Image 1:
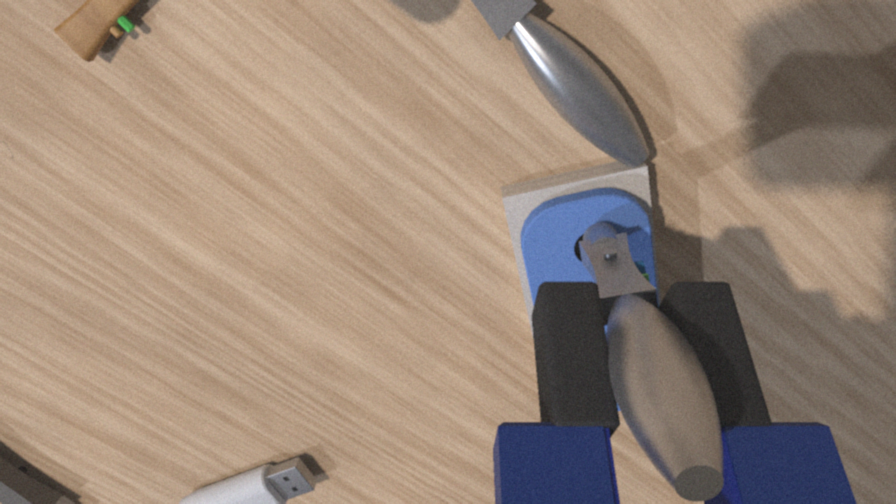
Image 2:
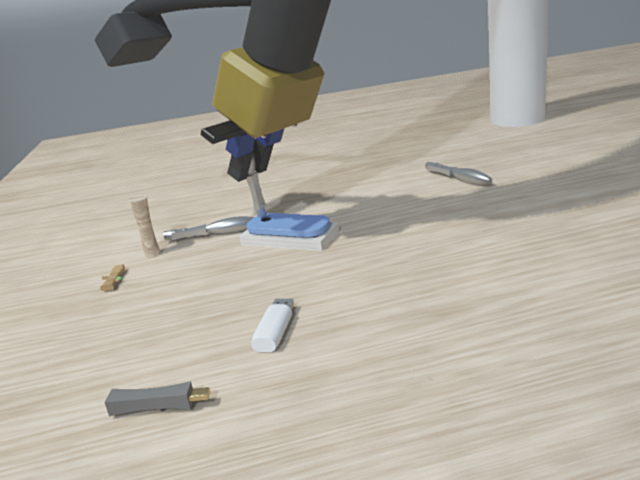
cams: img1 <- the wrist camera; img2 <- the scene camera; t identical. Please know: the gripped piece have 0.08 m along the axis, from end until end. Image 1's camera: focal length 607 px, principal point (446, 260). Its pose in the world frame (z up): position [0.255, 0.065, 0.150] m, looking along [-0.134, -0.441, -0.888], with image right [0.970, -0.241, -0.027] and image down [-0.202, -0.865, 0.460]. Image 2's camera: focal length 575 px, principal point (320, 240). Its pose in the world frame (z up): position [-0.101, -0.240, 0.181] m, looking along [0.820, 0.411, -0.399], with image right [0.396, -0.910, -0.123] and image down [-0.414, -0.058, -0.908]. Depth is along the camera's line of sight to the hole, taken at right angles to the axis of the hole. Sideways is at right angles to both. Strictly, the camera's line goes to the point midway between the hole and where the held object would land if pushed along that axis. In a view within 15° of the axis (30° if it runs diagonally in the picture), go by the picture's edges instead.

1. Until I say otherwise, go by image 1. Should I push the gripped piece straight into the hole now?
No. Swing the gripped piece's tail end 5° farther from the camera, pivoting on its tip. Move the gripped piece 3 mm left and 3 mm farther from the camera. Then guide it straight in.
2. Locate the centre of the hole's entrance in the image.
(592, 247)
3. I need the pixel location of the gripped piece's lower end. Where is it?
(599, 237)
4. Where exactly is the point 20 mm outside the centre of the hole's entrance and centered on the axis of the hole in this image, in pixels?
(609, 288)
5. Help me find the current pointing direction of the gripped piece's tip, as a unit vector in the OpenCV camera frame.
[0.08, -0.40, 0.91]
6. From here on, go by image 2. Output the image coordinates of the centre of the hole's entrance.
(266, 219)
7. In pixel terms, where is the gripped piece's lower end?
(262, 215)
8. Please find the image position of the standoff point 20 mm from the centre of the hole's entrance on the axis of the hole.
(262, 196)
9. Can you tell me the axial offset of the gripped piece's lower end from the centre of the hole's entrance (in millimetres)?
3 mm
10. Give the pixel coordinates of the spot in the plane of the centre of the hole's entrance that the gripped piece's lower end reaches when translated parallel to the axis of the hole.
(262, 218)
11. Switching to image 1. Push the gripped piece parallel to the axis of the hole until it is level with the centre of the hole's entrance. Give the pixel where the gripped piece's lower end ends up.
(597, 232)
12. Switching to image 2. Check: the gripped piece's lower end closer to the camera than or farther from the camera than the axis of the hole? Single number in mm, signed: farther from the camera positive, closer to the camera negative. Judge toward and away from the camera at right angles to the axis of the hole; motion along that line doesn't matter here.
3
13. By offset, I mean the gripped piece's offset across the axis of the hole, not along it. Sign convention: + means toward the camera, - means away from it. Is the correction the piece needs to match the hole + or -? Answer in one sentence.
The correction is +.
